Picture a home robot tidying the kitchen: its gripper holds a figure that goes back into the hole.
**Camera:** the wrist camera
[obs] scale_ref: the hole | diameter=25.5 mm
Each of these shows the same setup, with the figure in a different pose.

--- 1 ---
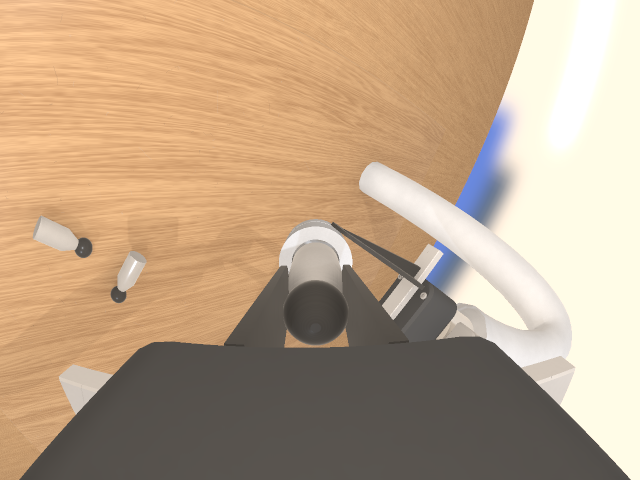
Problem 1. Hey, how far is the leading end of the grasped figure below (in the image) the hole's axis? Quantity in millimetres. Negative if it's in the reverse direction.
-0.1
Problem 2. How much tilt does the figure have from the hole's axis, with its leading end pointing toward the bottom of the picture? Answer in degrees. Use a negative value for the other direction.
0
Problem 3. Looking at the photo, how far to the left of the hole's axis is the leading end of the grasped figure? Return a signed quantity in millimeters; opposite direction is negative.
0.0
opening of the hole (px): (315, 263)

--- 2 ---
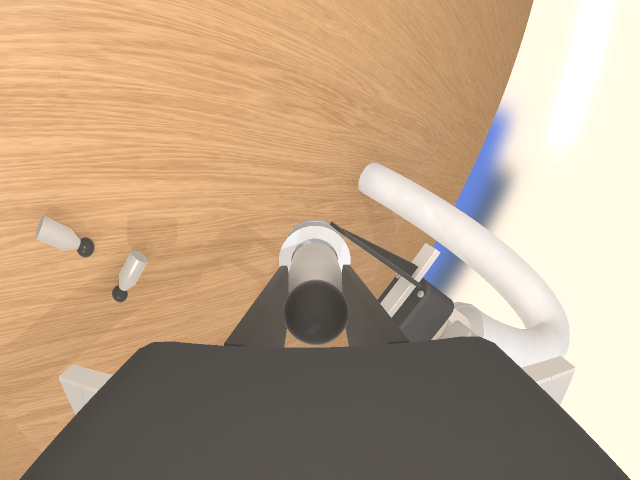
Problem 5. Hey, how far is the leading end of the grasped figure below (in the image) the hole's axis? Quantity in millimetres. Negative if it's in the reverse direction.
-0.1
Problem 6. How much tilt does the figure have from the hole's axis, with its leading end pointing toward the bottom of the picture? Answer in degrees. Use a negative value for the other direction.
0
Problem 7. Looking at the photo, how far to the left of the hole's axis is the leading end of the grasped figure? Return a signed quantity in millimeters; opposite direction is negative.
0.0
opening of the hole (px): (314, 261)

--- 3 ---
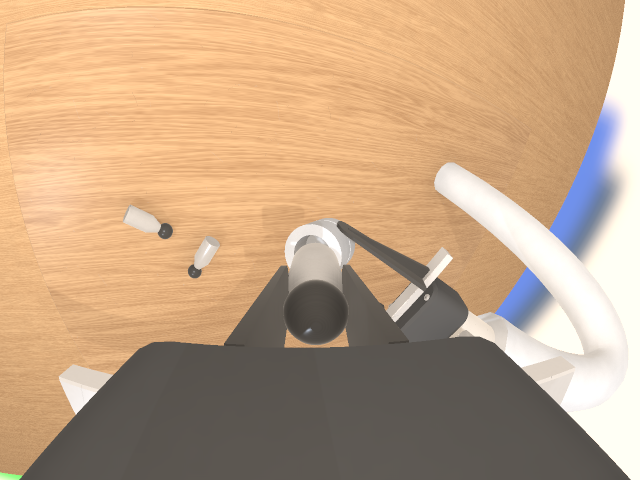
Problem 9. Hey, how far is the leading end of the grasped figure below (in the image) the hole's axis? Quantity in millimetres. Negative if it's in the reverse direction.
-3.2
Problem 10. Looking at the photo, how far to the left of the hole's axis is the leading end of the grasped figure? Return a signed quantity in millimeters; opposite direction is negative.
-14.5
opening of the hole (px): (312, 254)

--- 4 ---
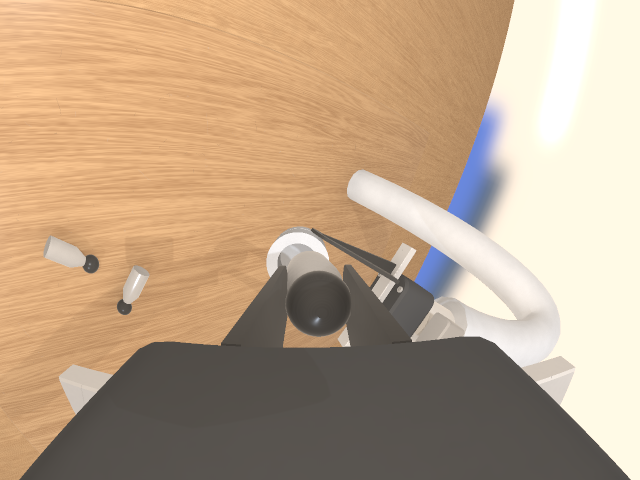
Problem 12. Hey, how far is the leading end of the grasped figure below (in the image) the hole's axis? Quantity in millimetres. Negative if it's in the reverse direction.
-1.4
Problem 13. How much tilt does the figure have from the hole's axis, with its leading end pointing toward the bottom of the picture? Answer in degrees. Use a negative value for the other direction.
5
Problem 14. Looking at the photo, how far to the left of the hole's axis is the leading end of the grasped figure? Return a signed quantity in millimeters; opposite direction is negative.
-7.3
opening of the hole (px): (297, 263)

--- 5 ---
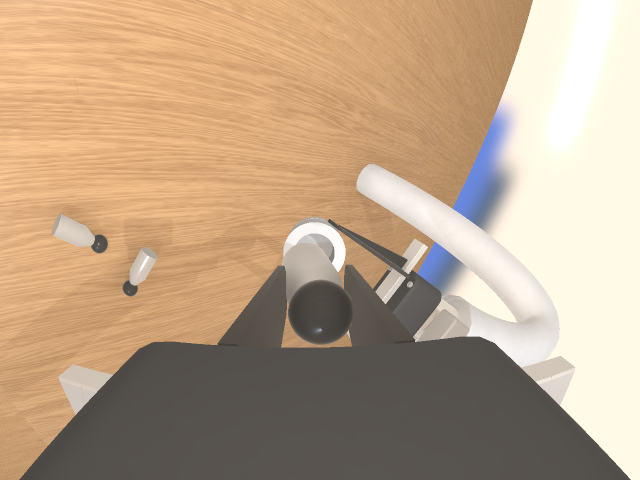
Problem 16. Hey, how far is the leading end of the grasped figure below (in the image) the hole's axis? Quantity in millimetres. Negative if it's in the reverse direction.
-1.1
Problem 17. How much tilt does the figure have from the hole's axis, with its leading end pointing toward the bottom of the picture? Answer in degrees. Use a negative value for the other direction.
0
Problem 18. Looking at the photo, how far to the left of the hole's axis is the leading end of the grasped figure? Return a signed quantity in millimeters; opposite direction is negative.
4.8
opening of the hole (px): (314, 253)

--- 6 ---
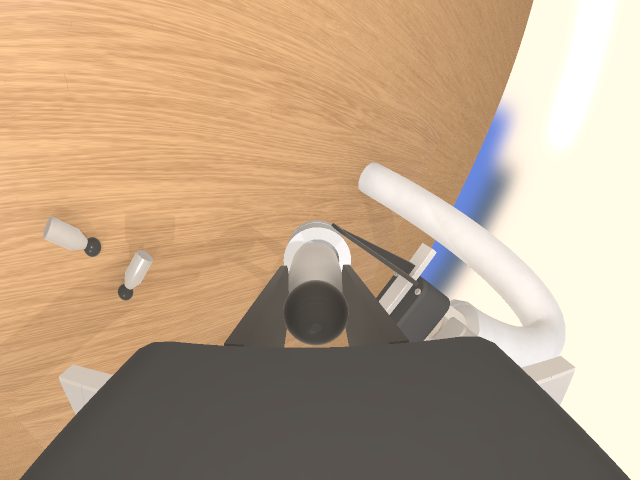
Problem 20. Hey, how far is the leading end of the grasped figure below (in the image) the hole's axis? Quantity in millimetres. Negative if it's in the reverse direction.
-2.6
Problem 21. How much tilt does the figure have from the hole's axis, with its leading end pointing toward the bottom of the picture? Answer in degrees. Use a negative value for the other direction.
0
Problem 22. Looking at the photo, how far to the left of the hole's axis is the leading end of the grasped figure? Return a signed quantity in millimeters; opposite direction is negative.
1.4
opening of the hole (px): (317, 260)

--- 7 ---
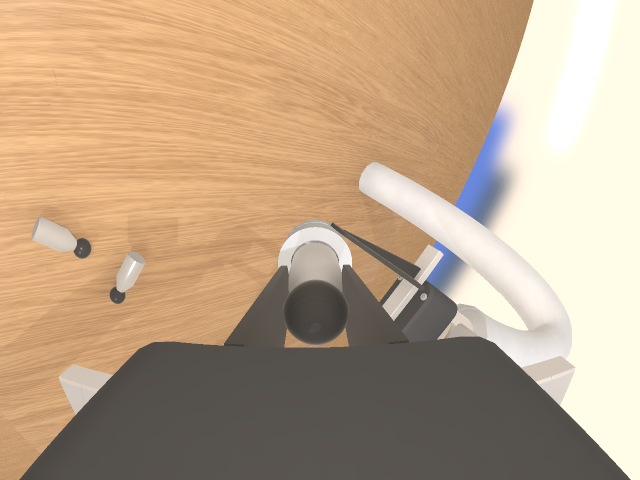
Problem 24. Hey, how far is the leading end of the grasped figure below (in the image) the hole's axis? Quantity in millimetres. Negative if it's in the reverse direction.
0.0
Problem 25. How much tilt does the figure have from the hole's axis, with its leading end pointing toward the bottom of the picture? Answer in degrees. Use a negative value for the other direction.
0
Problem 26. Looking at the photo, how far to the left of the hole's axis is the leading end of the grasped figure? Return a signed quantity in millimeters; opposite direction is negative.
0.0
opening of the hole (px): (315, 264)

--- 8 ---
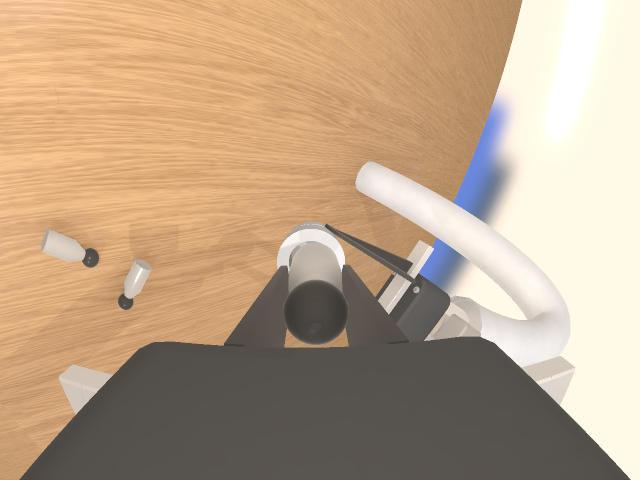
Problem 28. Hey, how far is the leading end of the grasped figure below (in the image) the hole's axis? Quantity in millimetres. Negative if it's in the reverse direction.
-2.7
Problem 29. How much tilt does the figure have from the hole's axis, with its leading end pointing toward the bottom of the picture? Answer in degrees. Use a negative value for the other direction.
0
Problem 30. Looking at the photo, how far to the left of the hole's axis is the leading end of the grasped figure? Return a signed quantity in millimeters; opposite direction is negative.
-2.2
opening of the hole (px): (311, 262)
